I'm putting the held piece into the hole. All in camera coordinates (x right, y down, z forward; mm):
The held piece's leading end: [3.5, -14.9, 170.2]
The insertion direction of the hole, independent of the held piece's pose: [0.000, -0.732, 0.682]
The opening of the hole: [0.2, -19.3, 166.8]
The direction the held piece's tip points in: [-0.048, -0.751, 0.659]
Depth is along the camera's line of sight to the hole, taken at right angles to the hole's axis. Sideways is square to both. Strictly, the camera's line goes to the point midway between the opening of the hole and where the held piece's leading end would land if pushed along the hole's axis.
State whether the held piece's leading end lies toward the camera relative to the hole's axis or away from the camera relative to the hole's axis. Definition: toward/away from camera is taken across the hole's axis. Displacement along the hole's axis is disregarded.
Away
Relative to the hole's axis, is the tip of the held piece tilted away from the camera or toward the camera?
Toward
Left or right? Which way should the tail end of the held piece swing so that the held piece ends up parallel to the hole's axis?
Left
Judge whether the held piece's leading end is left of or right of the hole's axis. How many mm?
Right, 3 mm
